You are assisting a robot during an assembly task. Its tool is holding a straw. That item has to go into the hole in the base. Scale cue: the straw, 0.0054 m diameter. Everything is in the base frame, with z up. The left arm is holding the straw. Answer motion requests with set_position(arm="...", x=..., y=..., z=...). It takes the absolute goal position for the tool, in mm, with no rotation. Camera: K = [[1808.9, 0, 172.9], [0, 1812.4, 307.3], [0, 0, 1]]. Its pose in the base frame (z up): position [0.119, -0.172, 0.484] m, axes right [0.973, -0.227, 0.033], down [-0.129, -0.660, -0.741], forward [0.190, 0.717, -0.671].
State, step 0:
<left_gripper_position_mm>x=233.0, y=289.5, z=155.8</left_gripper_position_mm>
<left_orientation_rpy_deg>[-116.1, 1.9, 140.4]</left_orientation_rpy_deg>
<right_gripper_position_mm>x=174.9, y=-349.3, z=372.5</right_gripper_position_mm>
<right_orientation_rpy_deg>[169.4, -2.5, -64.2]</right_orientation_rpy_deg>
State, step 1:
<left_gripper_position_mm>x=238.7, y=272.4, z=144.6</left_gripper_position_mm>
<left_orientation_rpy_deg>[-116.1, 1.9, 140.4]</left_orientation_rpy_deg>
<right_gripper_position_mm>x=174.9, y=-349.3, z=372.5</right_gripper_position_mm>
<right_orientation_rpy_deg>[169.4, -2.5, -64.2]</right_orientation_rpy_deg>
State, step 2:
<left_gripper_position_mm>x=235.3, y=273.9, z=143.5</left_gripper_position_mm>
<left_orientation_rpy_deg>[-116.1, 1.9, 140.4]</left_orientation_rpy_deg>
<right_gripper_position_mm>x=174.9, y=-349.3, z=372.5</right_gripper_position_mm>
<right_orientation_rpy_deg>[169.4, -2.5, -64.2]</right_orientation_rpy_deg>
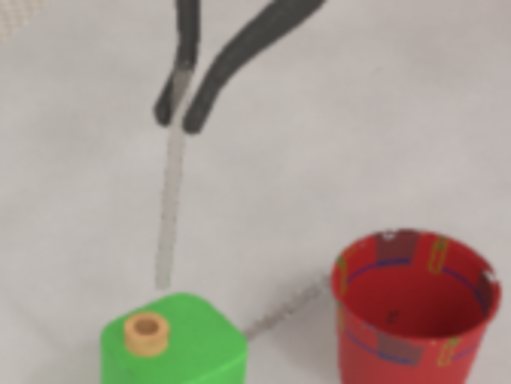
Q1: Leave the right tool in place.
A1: set_position(arm="right", x=174.9, y=-349.3, z=372.5)
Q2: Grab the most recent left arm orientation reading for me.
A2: [-116.1, 1.9, 140.4]
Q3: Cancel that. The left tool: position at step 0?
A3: x=233.0, y=289.5, z=155.8
